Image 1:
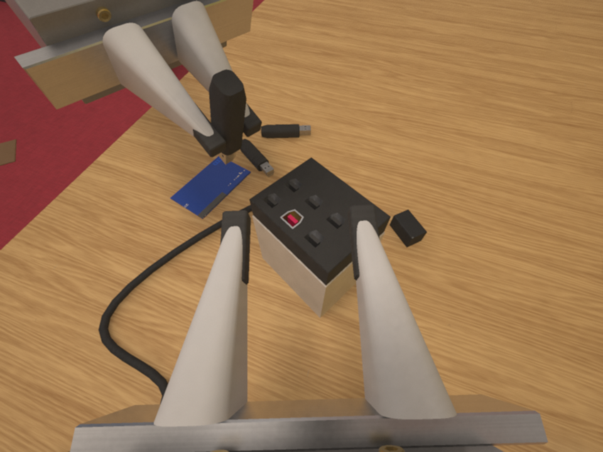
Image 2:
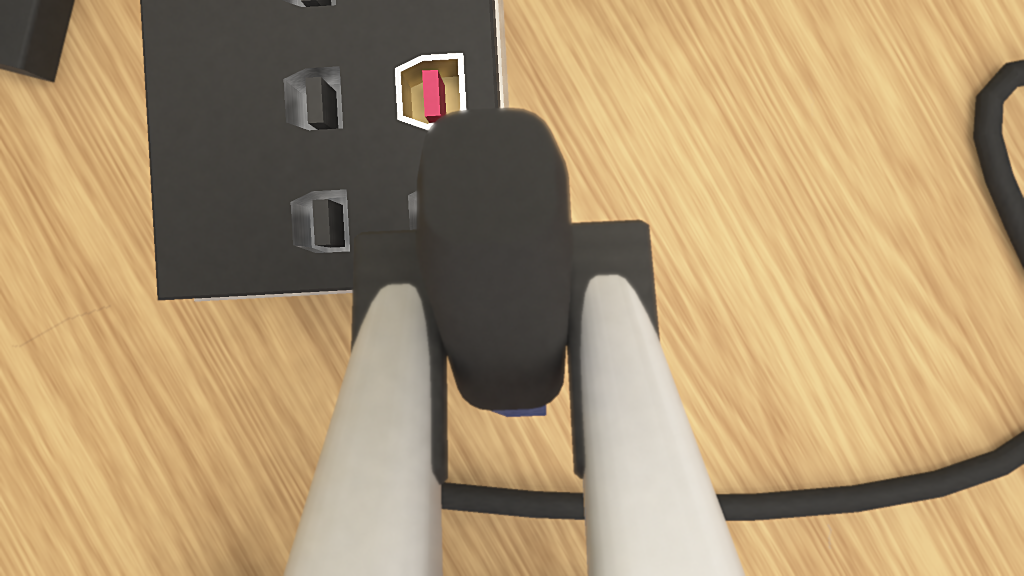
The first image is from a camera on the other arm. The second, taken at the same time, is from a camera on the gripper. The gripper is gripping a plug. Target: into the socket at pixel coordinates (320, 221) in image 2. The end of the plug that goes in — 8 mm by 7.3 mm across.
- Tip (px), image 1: (226, 155)
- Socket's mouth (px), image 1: (293, 184)
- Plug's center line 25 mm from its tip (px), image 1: (227, 126)
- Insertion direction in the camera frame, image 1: [0.00, 0.54, 0.84]
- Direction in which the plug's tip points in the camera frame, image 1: [-0.25, 0.27, 0.93]
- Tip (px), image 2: (512, 383)
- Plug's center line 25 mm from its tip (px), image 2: (504, 308)
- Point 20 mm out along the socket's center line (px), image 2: (284, 212)
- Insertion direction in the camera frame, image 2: [0.02, -0.01, 1.00]
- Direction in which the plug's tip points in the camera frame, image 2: [0.03, 0.36, 0.93]
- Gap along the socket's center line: 26 mm
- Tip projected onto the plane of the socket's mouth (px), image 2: (516, 363)
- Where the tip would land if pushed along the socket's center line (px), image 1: (236, 187)
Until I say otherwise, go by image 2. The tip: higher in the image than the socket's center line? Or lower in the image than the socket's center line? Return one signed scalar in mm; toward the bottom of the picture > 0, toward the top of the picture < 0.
+20
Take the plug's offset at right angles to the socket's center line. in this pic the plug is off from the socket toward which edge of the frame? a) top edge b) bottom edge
b
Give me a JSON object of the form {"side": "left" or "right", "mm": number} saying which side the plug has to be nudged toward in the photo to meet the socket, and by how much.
{"side": "left", "mm": 27}
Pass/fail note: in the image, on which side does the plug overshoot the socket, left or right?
Right
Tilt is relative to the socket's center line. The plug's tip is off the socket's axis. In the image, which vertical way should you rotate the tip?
Up
